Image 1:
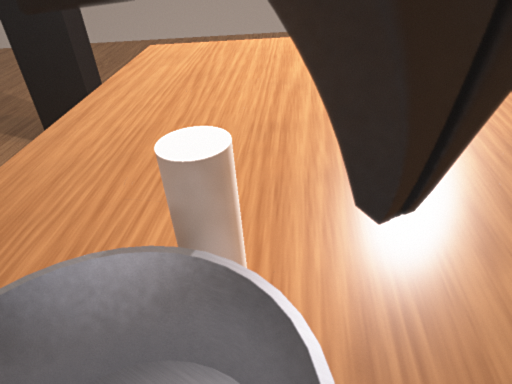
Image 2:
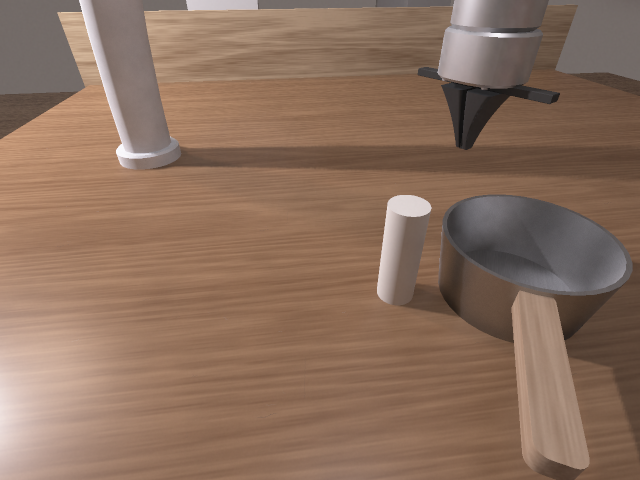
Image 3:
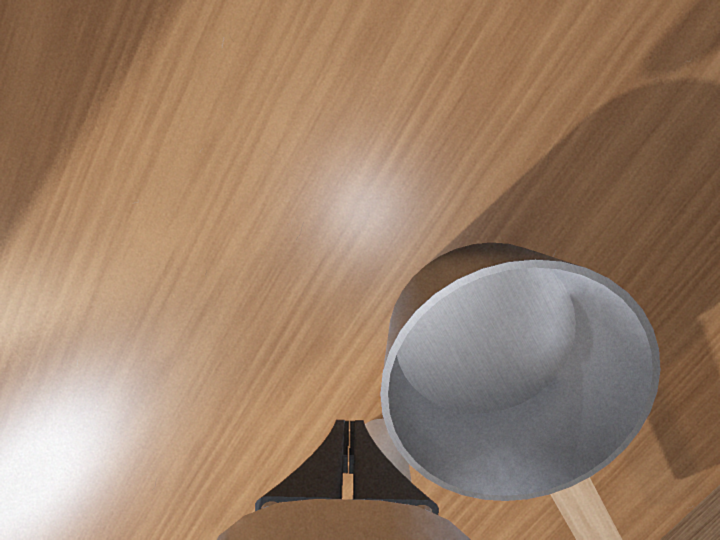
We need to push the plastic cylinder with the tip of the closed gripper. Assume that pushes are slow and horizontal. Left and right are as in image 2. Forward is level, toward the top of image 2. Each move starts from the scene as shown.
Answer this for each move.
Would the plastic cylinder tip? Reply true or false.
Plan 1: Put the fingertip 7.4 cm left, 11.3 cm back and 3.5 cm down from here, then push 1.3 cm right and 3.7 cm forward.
true
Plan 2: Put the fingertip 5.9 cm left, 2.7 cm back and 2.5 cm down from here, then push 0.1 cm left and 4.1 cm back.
true
